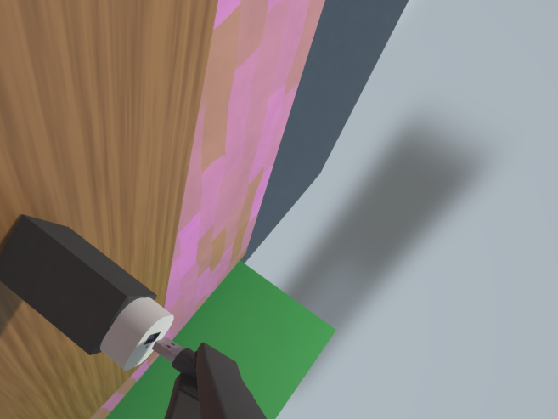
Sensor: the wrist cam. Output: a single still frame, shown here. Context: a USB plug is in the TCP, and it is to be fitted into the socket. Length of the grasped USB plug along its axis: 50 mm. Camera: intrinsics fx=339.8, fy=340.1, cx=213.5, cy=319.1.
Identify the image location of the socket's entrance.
[152, 338]

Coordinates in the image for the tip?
[158, 342]

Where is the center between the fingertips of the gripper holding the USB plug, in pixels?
[205, 372]

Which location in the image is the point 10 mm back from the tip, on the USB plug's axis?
[176, 354]

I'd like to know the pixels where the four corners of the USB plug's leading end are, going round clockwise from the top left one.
[155, 341], [166, 336], [161, 343], [151, 349]

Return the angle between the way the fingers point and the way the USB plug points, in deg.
71

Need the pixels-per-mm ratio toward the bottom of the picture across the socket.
2.1

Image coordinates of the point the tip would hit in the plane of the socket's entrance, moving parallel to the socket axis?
[152, 337]

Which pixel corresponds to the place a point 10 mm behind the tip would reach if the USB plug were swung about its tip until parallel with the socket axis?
[175, 355]

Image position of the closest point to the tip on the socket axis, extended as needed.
[158, 343]

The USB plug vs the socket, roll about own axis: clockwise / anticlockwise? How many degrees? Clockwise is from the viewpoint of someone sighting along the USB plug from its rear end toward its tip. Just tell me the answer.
3° anticlockwise

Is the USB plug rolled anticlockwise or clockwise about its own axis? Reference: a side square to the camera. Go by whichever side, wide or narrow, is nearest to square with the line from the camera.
Anticlockwise

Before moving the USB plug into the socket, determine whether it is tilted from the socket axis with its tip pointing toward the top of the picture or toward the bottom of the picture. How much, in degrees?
4° down

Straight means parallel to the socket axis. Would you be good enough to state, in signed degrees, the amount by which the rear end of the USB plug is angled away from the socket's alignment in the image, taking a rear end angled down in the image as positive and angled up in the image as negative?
-4°
